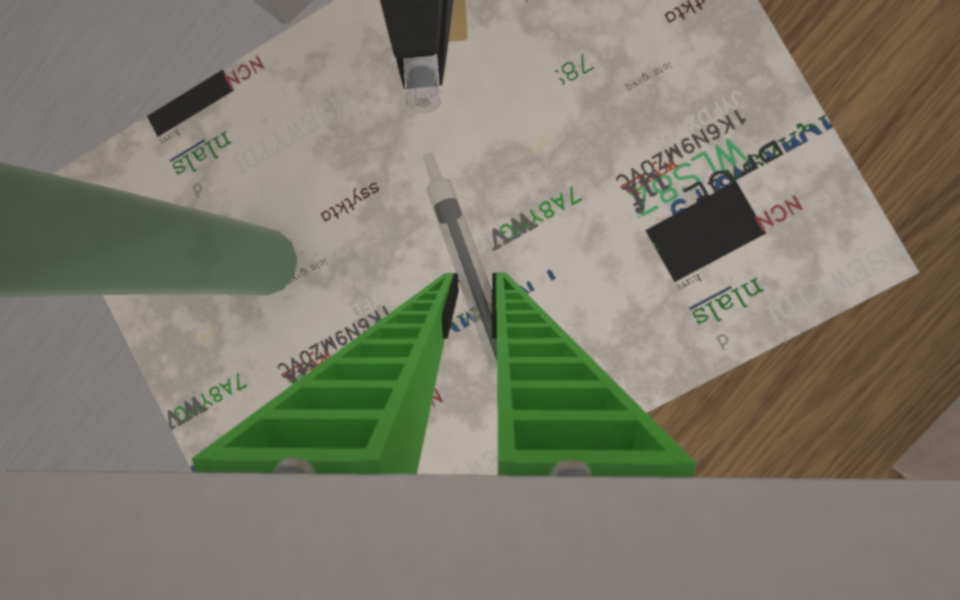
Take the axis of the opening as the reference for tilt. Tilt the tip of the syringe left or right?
Right
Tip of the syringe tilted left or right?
Left
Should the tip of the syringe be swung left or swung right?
It should be swung right.
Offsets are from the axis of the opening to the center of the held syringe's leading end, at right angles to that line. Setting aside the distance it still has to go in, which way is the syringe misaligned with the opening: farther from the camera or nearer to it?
Farther
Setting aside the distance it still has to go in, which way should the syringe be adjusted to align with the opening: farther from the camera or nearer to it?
Nearer
